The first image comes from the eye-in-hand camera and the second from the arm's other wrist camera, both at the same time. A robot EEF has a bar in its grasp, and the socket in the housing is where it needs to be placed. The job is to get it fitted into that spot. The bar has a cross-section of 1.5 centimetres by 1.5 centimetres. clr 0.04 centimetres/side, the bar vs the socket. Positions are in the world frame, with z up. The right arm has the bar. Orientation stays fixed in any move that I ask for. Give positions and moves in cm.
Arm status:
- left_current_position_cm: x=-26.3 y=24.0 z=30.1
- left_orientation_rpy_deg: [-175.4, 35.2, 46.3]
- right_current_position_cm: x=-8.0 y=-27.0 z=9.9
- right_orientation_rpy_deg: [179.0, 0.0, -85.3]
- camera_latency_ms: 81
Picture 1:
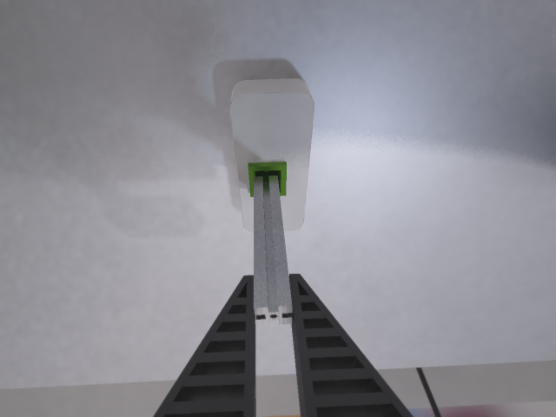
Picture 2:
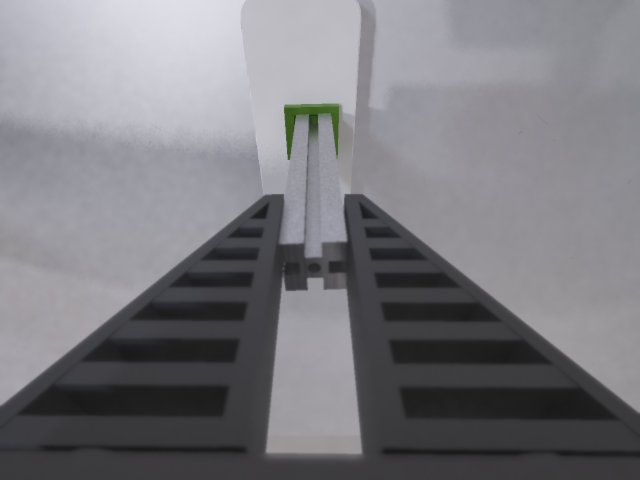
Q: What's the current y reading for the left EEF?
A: 24.0

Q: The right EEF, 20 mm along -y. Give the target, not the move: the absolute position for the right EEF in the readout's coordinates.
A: x=-8.0 y=-29.0 z=9.9
